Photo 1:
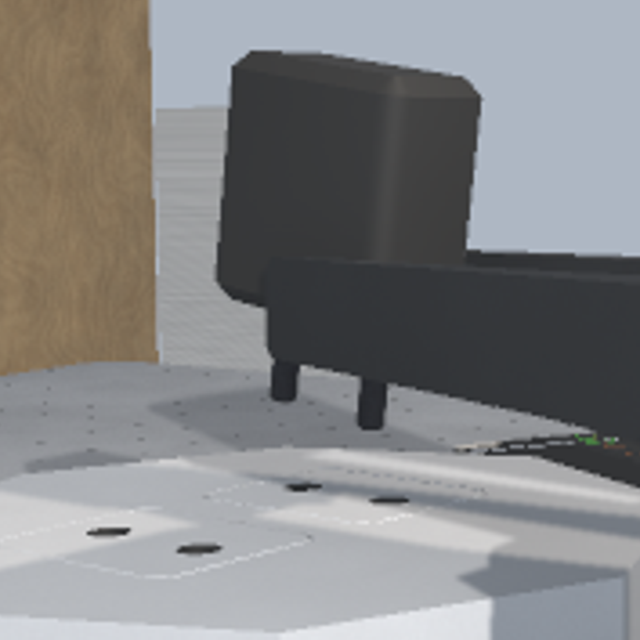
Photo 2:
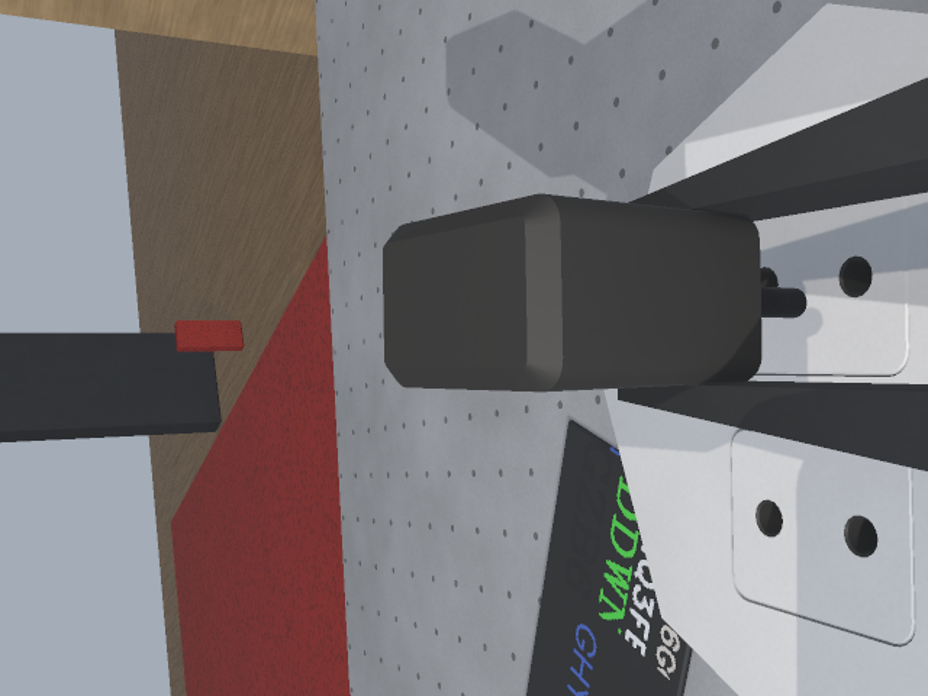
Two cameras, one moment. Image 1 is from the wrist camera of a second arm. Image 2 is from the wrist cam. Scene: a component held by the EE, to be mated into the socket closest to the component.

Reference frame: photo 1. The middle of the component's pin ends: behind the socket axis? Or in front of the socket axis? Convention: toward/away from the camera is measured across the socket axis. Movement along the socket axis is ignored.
In front
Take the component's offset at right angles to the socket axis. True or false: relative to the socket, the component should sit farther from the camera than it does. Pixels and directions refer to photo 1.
True
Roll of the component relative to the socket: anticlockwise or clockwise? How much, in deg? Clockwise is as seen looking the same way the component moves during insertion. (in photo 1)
0°
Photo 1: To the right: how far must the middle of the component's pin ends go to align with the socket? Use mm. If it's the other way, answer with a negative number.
2.9
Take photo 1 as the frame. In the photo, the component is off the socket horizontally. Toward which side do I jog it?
The right side
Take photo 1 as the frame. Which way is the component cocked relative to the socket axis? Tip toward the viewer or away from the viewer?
Away
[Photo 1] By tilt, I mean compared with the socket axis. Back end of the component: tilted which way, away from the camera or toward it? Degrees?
Toward the camera, 6°
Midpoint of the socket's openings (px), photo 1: (345, 493)
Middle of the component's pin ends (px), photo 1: (325, 413)
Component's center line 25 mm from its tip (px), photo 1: (340, 258)
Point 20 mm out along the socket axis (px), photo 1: (343, 370)
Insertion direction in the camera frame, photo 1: [0.00, 1.00, 0.08]
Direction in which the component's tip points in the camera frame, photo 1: [-0.12, 0.98, 0.17]
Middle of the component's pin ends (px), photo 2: (743, 306)
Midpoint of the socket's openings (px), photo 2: (807, 281)
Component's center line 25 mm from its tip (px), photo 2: (627, 303)
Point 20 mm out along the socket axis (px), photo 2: (711, 278)
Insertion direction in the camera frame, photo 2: [0.89, -0.01, 0.46]
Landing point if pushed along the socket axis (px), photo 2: (807, 307)
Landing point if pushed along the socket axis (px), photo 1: (327, 498)
